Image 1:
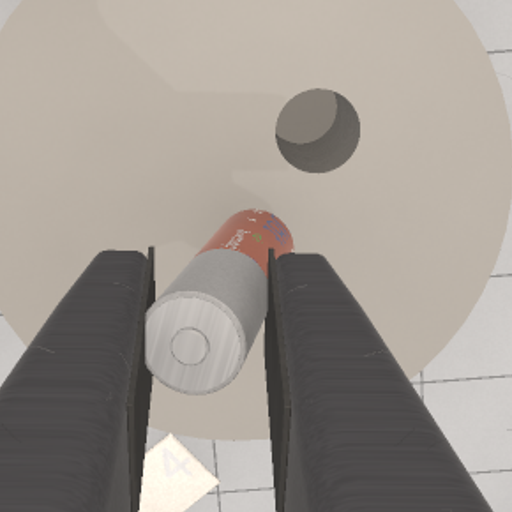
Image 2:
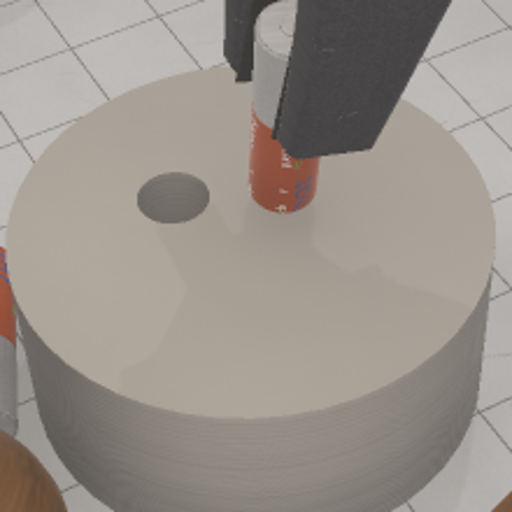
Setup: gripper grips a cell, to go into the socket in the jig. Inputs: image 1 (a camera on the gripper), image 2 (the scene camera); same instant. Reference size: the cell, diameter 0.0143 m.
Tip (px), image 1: (254, 247)
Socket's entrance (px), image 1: (317, 131)
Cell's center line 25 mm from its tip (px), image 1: (228, 287)
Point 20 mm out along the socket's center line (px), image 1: (331, 151)
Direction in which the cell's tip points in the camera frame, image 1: [0.19, -0.25, 0.95]
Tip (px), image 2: (282, 185)
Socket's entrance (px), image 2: (173, 197)
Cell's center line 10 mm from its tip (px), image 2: (284, 157)
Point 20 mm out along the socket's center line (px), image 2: (165, 126)
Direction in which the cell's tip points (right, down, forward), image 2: [-0.03, 0.46, 0.89]
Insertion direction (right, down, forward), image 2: [0.03, 0.63, 0.78]
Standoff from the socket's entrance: 4.9 mm
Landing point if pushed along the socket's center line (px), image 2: (283, 202)
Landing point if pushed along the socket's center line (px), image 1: (253, 239)
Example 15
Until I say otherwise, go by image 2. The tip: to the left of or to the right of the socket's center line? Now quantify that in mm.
23.0 mm right
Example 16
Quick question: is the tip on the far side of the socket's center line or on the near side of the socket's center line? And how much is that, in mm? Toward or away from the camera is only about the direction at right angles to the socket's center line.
3.5 mm to the near side
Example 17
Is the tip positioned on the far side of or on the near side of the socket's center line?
Near side
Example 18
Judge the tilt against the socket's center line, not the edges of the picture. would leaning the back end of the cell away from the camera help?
yes
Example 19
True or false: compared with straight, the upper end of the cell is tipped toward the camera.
True
